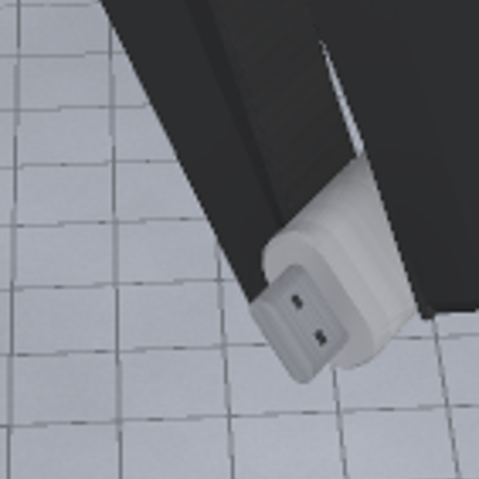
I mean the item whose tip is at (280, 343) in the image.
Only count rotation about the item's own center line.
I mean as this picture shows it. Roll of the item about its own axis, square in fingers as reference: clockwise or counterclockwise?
Counterclockwise

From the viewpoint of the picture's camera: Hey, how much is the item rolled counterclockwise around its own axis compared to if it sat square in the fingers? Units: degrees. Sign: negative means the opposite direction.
18

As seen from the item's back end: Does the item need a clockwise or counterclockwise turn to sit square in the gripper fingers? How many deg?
18° counterclockwise
